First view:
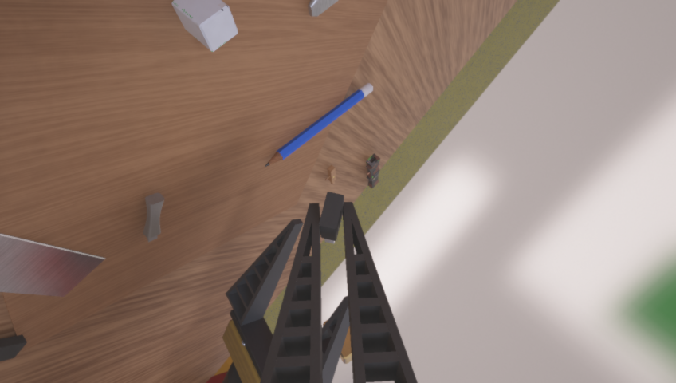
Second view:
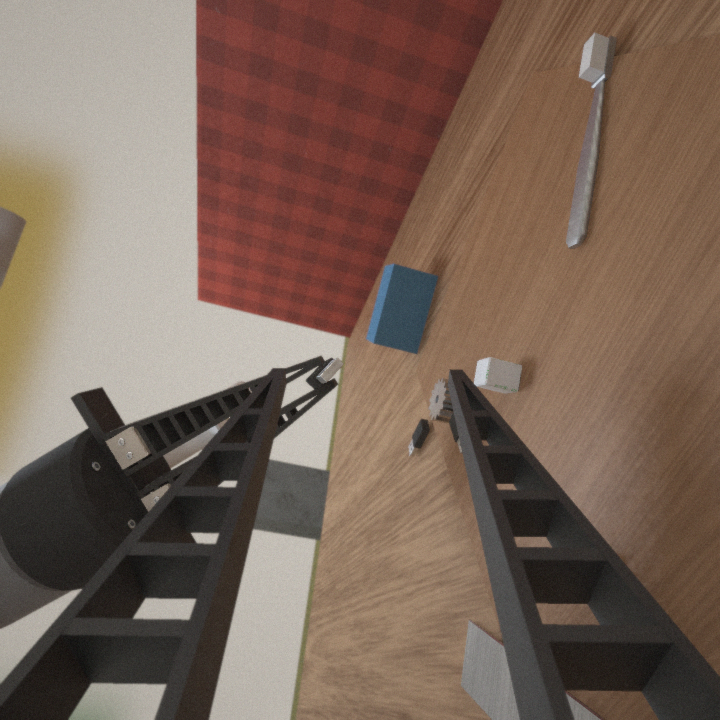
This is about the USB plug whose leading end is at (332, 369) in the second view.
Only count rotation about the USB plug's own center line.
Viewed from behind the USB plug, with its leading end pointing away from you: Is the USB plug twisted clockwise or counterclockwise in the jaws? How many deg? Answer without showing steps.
clockwise, 16 deg

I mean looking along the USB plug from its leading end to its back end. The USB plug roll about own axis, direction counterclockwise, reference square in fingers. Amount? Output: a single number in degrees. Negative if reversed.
16
